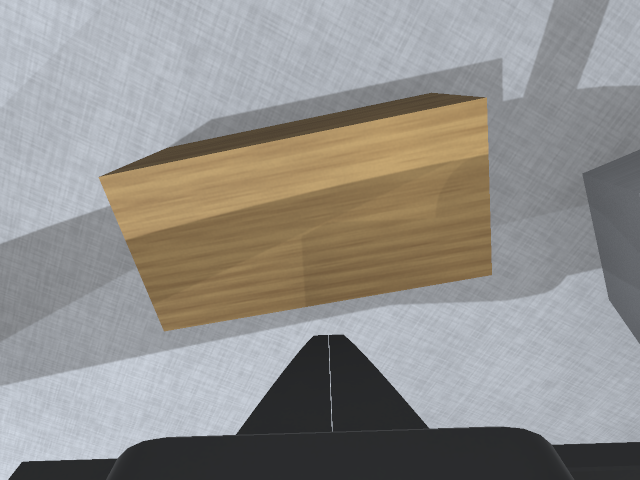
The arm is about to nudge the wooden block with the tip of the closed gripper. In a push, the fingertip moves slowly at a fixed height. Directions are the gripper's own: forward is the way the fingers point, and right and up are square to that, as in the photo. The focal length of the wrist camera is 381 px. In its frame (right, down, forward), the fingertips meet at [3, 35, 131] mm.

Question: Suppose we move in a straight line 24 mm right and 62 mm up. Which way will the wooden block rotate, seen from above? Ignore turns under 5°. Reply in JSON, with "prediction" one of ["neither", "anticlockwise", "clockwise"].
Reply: {"prediction": "anticlockwise"}
